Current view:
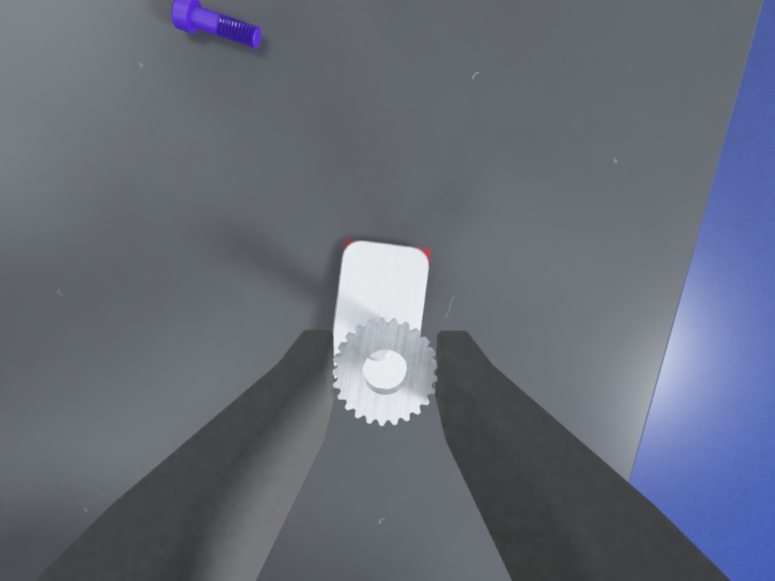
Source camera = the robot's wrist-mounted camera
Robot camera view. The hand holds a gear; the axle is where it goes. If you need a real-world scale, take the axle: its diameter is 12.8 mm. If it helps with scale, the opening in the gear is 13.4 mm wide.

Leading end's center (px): [384, 367]
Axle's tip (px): [377, 345]
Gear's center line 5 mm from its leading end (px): [385, 370]
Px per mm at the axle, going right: 2.5
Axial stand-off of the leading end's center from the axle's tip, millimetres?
Unclear from nearly end-on: roughly 32 to 53 mm. A look from the side would settle it.
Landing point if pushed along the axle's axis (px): [385, 347]
